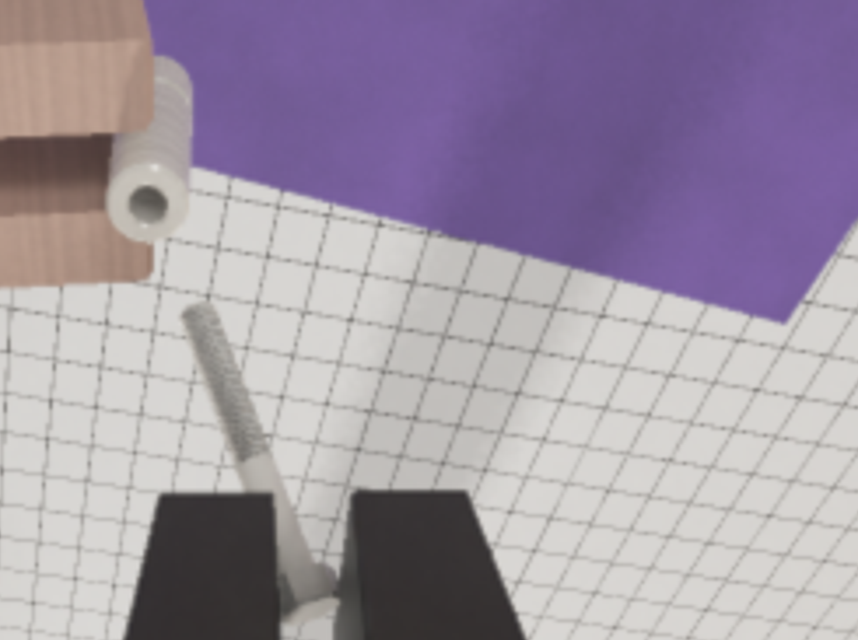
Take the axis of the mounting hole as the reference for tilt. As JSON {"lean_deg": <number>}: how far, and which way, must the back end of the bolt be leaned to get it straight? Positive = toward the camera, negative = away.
{"lean_deg": 20}
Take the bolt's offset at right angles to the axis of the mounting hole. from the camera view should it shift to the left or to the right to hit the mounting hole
to the left
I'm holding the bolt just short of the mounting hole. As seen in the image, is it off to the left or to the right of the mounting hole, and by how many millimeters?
To the right, 5 mm
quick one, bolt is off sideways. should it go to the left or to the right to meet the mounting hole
to the left
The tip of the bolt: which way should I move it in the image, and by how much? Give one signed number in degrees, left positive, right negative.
-20°
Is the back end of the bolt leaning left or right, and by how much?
Right, 20°
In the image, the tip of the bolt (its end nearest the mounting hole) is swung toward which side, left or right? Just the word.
left
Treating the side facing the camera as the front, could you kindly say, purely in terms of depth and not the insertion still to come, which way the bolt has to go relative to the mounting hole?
Toward the back
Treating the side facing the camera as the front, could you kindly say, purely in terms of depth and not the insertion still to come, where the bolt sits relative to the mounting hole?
In front of it
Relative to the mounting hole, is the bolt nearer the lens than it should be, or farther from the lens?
Nearer
